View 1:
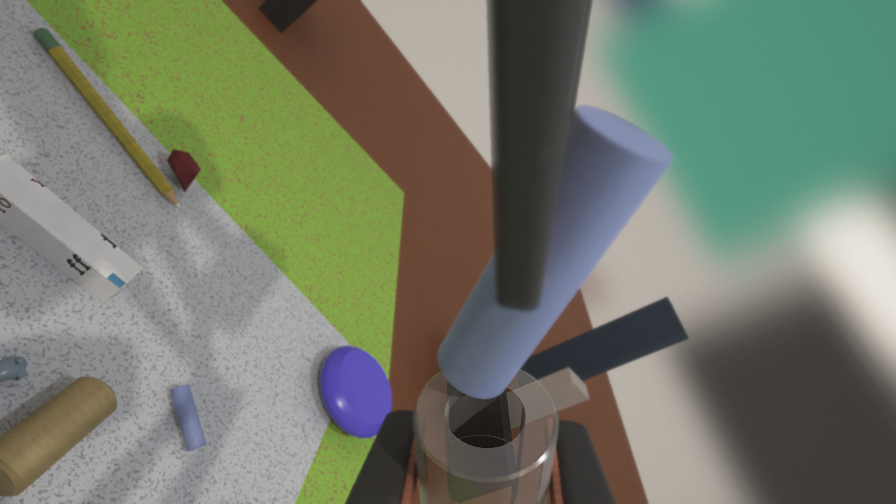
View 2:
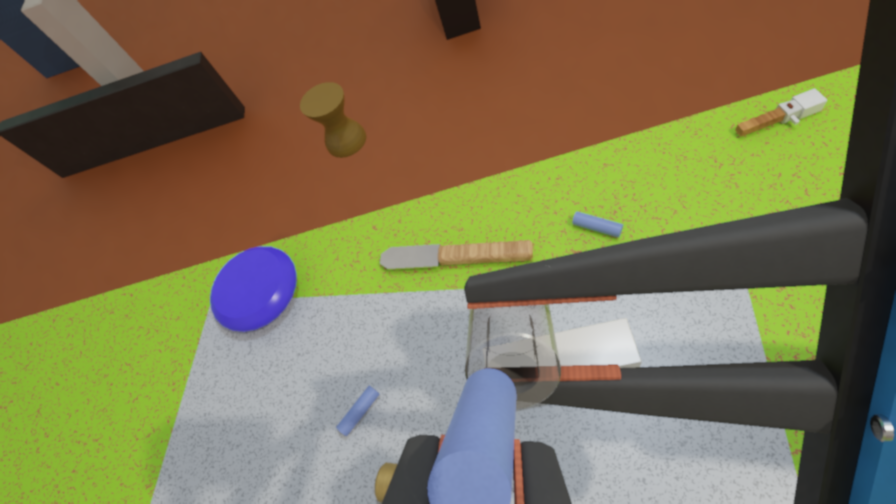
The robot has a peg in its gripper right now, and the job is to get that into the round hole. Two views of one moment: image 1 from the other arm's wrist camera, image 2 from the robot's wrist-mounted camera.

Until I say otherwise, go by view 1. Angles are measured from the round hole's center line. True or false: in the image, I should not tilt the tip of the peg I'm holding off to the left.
True

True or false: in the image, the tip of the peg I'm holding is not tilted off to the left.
False

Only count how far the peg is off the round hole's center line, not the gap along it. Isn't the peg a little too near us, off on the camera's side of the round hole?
No

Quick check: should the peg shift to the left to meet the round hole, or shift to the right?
It should shift to the right.

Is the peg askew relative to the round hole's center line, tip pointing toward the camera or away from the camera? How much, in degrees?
0 degrees
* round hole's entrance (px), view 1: [485, 412]
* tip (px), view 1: [473, 365]
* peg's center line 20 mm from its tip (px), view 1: [539, 263]
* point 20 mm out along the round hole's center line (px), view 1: [488, 301]
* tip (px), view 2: [489, 394]
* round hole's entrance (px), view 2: [512, 373]
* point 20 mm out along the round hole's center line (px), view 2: [516, 449]
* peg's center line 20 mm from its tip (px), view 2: [481, 434]
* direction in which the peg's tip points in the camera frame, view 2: [0.15, -0.05, 0.99]
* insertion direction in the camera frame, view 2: [0.08, -0.44, 0.90]
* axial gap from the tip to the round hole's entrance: 3.6 mm
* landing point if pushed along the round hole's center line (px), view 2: [489, 383]
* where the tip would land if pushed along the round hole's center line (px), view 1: [472, 382]

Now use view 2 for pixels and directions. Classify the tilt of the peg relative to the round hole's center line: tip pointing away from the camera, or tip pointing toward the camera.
away

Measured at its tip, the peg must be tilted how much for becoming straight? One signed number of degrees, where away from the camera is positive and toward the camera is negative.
-23°
